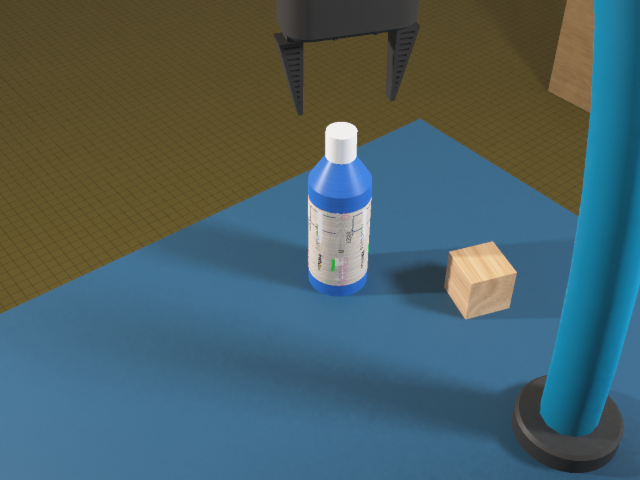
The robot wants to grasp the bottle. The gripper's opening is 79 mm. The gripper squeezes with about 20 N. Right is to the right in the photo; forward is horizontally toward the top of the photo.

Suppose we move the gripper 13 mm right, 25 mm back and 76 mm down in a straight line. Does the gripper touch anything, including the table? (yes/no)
no
